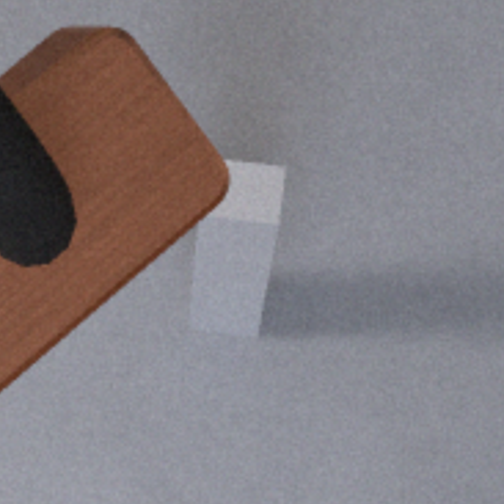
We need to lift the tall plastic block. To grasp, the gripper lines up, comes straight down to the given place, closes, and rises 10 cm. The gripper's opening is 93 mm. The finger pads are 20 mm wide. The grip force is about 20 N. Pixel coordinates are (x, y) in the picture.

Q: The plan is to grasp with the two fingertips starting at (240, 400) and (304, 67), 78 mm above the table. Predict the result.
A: It's held firmly, and lifts cleanly.
